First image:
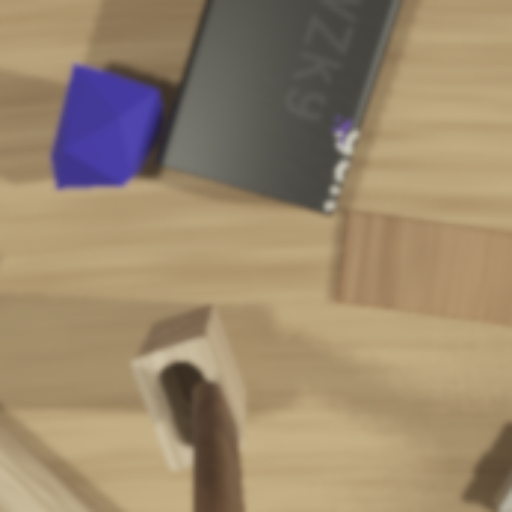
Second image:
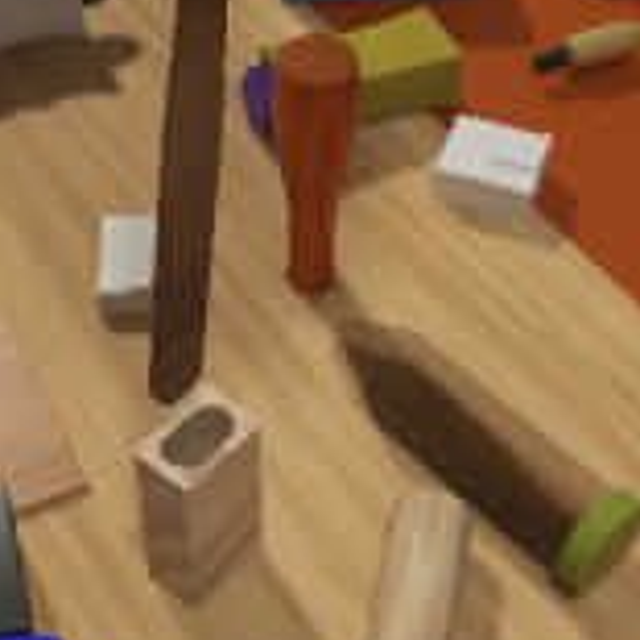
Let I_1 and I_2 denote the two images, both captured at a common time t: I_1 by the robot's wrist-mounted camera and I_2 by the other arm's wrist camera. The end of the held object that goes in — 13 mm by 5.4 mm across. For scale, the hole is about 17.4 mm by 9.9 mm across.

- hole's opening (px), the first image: [187, 404]
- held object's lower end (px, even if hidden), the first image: [215, 405]
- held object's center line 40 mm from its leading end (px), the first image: [219, 501]
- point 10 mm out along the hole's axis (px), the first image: [184, 417]
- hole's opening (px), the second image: [197, 436]
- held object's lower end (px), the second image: [174, 395]
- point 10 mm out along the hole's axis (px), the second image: [195, 404]
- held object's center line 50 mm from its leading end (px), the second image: [188, 187]
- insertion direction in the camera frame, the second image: [-0.02, 0.66, 0.75]
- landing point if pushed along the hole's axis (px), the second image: [176, 421]
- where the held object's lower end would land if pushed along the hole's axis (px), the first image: [216, 395]

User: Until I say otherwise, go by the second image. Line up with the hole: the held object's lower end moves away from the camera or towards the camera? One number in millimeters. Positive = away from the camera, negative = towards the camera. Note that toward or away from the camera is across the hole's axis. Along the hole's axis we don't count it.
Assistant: -4.1

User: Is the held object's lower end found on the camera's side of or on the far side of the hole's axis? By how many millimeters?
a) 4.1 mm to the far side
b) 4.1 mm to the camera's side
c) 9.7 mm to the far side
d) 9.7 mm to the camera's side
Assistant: a

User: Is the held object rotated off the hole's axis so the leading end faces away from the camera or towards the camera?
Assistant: towards

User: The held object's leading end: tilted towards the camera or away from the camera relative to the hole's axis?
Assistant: towards

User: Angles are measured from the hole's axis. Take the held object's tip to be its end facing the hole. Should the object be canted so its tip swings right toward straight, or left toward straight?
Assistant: Right

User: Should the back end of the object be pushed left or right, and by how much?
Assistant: Left, 6°

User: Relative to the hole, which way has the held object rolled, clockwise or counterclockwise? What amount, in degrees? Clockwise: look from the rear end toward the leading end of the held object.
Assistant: counterclockwise, 1°

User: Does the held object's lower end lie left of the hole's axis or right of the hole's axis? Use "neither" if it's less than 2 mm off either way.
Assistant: left

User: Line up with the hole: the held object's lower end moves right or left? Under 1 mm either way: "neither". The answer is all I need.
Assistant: right
